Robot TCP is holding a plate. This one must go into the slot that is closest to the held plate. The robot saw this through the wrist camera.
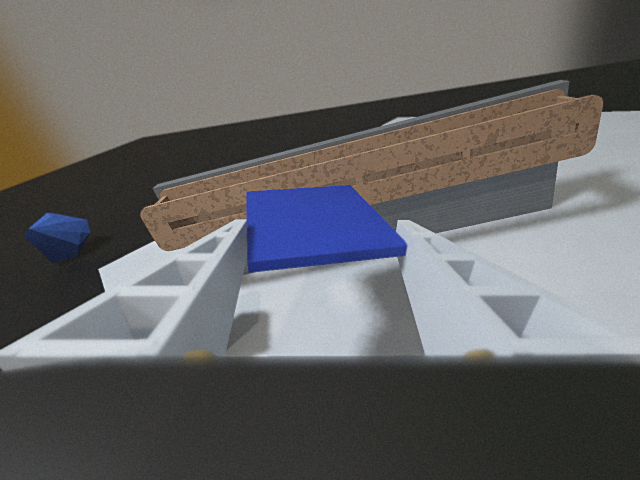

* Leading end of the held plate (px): (299, 192)
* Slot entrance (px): (308, 193)
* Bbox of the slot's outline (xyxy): [261, 177, 356, 208]
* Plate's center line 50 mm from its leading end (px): (323, 241)
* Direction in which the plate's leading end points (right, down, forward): [-0.20, -0.43, 0.88]
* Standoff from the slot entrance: 14 mm
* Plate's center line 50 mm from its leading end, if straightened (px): (294, 251)
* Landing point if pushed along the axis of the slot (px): (300, 181)
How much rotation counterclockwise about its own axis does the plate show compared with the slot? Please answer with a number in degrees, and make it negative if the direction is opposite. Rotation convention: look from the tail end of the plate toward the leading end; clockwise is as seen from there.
-15
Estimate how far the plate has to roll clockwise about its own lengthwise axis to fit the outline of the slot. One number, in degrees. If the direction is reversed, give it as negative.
-15
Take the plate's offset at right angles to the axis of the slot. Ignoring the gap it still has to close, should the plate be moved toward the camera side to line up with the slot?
No
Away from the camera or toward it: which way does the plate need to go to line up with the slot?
away
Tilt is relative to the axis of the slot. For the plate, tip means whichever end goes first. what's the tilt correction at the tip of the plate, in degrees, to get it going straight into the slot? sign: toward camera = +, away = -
+4°
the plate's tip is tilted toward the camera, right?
no
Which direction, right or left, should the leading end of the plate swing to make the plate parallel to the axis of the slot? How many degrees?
Right, 11 degrees
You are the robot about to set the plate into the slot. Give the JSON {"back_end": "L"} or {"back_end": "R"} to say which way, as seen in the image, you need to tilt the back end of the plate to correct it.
{"back_end": "L"}
